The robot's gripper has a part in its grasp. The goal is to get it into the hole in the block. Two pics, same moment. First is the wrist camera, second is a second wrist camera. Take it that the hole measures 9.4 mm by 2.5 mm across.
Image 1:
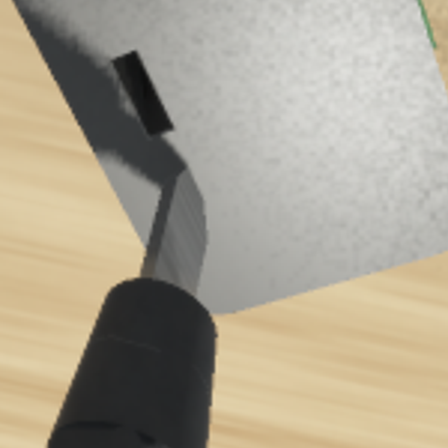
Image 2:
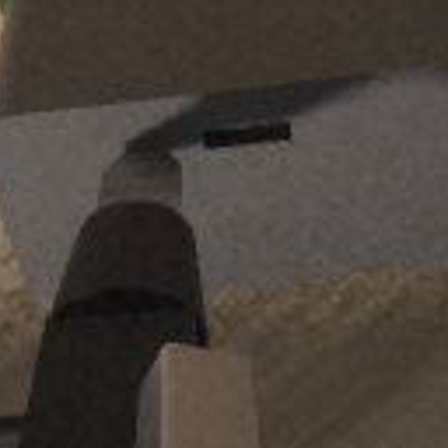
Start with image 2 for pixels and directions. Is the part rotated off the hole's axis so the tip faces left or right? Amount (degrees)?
right, 1°
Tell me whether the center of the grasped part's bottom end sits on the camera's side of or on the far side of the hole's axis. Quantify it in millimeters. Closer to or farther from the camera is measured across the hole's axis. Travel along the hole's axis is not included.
far side, 1.8 mm
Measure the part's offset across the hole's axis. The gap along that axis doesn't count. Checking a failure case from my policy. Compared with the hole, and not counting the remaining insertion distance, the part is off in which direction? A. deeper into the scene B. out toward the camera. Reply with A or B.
A
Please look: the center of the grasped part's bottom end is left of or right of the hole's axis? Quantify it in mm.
left, 11.3 mm
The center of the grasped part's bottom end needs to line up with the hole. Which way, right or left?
right
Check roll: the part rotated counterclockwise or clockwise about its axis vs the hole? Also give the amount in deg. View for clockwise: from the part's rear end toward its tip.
clockwise, 1°
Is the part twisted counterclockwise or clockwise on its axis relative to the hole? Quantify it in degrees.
clockwise, 1°
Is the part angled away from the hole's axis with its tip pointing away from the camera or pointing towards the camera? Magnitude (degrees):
away, 15°
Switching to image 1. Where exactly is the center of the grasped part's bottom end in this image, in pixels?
(192, 184)
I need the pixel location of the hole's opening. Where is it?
(142, 95)
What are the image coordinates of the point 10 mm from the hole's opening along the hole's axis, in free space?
(149, 158)
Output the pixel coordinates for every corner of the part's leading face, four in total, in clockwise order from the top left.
(181, 167), (188, 166), (204, 200), (197, 201)
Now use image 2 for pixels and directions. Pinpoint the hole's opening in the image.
(247, 136)
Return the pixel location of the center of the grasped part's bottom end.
(144, 154)
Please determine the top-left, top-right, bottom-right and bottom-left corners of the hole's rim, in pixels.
(203, 133), (290, 123), (292, 140), (205, 150)
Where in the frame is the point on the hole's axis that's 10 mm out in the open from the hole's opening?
(253, 202)
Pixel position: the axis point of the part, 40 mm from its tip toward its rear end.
(119, 392)
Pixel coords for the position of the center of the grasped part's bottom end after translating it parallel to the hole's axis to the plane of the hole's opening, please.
(144, 152)
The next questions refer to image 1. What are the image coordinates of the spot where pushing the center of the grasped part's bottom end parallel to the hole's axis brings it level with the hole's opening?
(192, 182)
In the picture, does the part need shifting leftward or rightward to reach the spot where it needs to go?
It needs shifting leftward.
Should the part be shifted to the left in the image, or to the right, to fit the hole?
It should be shifted to the left.
